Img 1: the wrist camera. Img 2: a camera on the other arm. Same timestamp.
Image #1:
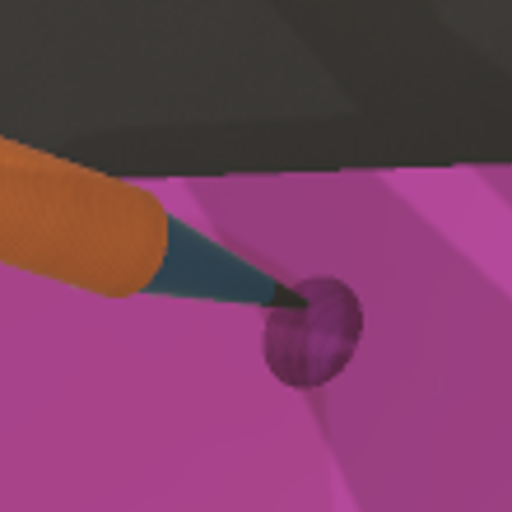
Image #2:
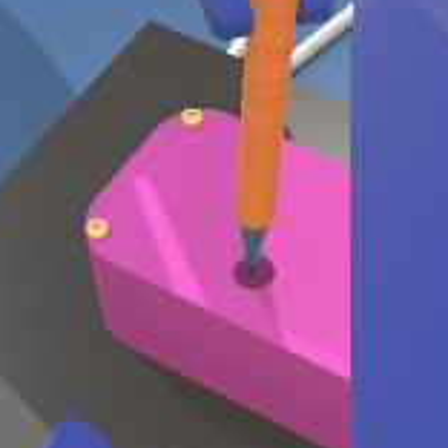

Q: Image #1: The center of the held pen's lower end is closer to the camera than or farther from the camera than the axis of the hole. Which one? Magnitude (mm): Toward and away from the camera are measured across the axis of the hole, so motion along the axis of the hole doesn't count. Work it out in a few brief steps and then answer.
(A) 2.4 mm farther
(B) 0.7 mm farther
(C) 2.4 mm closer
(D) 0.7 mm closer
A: Image #1: leading end at (305, 304), hole at (311, 332)
Image #2: leading end at (249, 274), hole at (254, 272)
Let g be the gap along the axis, d the offset away from image #1's camera, and s the offset downward in image #1
s ≈ -1.6 mm
In image #1 it looks 1.3 mm out along the axis: 0.65 g + 0.76 d + 0.01 s = 1.3
In image #2 it looks -0.5 mm out along the axis: 0.59 g - 0.67 d + 0.45 s = -0.5
Solving: g = 1.2 mm, d = 0.7 mm
=> B
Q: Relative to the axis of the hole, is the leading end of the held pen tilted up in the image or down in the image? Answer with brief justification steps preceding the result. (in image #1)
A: Leading end at (305, 304)
20 mm back along its center line: (114, 239)
If it were straight, that would be at (130, 213)
The difference has a component of 30.1 px down in the image
At about 14.31 px/mm, that's 30.1 / 14.31 = 2.1 mm
Its back end leans asin(2.1 / 20) = 6° that way, so its leading end points up in the image
=> Up
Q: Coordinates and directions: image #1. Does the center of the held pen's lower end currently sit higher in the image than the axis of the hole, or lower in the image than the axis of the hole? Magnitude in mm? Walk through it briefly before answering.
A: Leading end at (305, 304), hole at (311, 332)
Gap along the axis ≈ 1.2 mm
Pushed straight in, it lands at (315, 310)
Its miss has a component of 21.2 px up in the image
Scale that way ≈ 13.43 px/mm
Offset = 21.2 / 13.43 = 1.6 mm
=> Higher, 1.6 mm
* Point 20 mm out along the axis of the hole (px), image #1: (137, 242)
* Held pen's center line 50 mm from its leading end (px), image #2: (264, 98)
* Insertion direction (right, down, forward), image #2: [0.03, 0.58, 0.81]
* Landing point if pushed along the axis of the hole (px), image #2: (249, 278)
